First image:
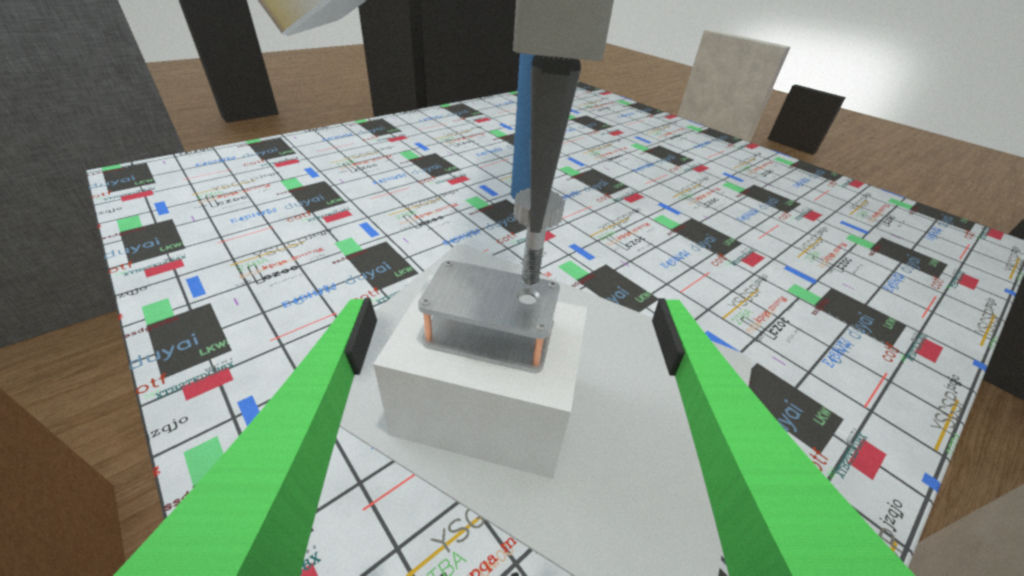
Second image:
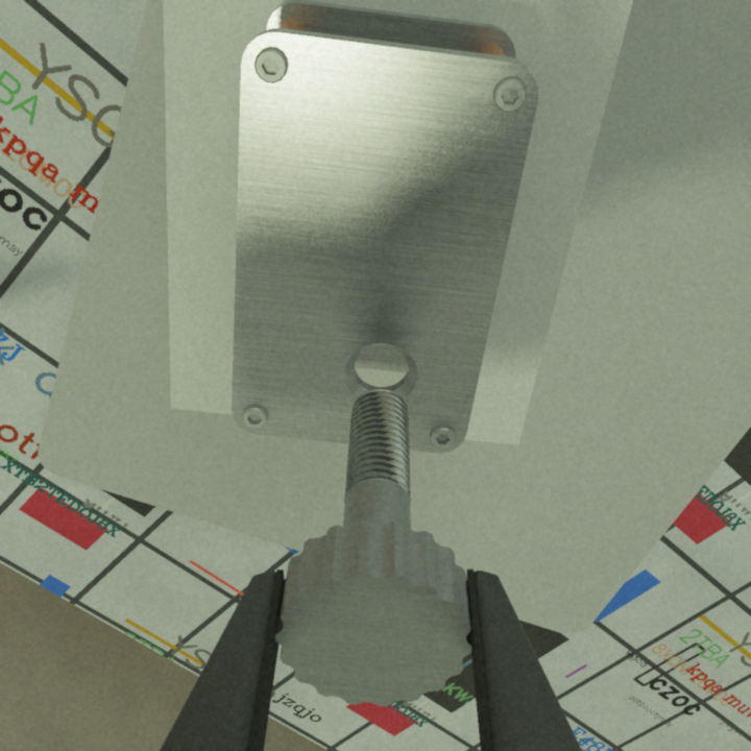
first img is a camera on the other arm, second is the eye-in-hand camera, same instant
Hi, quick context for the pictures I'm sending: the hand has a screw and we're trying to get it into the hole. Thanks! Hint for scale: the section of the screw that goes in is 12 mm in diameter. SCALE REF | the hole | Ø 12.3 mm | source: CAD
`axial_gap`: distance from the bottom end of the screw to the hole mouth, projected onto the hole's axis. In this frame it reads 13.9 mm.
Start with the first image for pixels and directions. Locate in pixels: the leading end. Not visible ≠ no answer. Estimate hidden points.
(530, 280)
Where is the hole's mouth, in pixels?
(528, 295)
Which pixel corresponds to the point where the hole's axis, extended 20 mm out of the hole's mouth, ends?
(530, 273)
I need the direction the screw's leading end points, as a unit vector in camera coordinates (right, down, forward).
[-0.07, 0.76, 0.65]
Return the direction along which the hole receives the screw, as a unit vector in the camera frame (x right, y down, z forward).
[-0.06, 0.76, 0.65]
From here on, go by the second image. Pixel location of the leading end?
(380, 410)
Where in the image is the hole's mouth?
(381, 374)
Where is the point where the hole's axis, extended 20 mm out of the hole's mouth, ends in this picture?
(379, 427)
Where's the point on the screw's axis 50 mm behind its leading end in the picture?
(375, 593)
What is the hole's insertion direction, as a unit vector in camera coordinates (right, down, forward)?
[0.02, -0.53, 0.85]
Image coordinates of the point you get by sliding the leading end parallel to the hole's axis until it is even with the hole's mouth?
(381, 375)
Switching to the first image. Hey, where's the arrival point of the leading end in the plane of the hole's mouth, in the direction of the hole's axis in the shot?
(528, 295)
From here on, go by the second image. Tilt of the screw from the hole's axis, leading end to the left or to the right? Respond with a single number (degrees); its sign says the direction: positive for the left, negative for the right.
0
